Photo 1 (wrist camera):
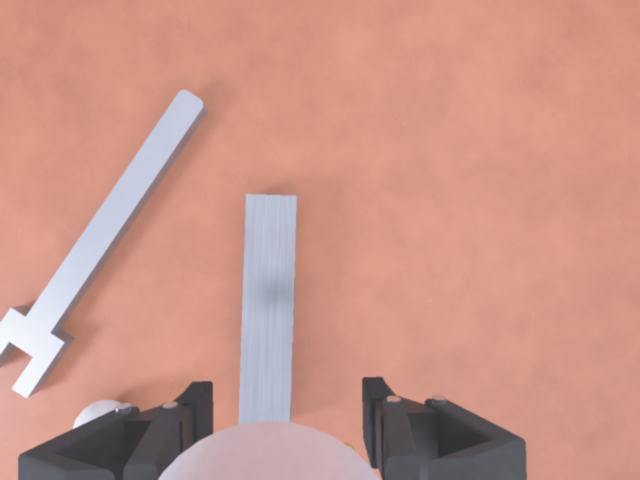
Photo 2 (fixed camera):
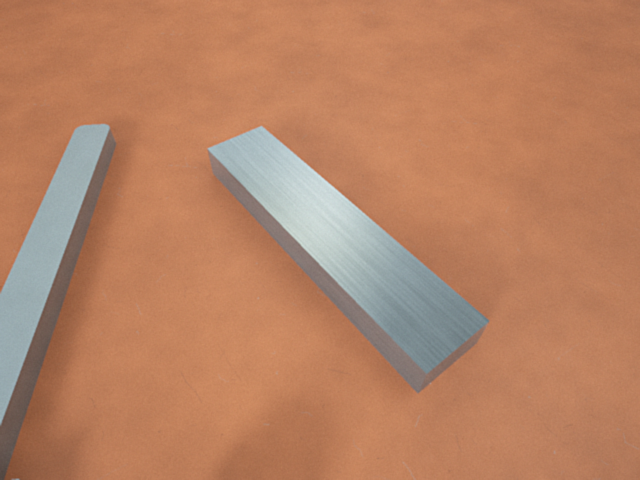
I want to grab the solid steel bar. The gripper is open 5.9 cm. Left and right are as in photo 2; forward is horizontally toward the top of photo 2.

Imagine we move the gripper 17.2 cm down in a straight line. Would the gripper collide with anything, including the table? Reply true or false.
true
